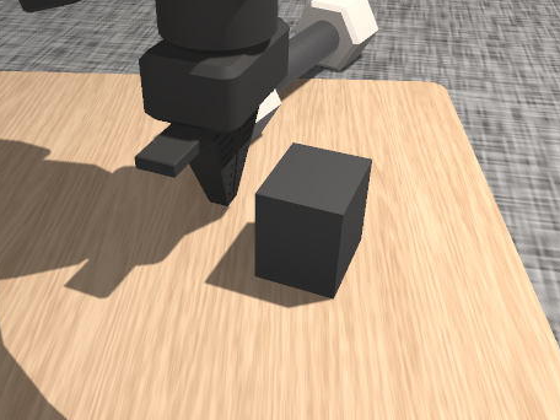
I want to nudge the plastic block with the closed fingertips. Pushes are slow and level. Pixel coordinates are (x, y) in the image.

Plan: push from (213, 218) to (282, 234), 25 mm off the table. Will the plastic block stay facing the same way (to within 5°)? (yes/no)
no

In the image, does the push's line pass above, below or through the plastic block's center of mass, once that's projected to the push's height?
Below it

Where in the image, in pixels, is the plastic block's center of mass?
(312, 218)

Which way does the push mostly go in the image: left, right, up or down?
right
